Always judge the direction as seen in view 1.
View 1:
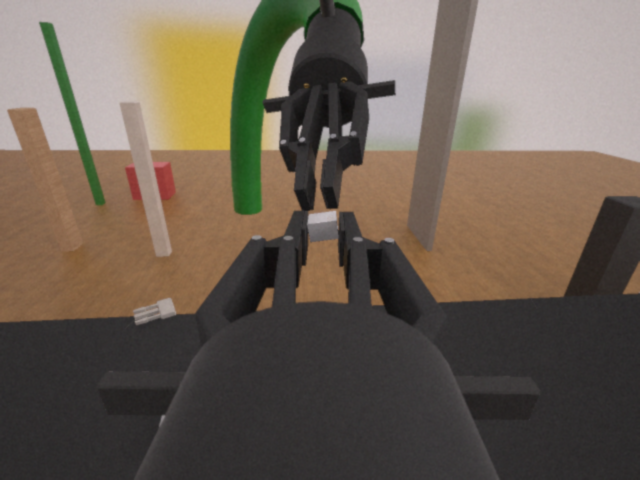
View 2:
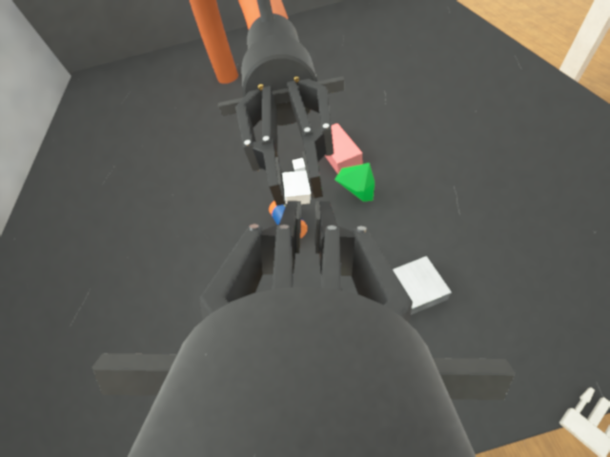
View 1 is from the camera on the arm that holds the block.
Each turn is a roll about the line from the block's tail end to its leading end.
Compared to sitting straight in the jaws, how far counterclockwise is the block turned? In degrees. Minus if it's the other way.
+9
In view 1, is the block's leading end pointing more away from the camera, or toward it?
away
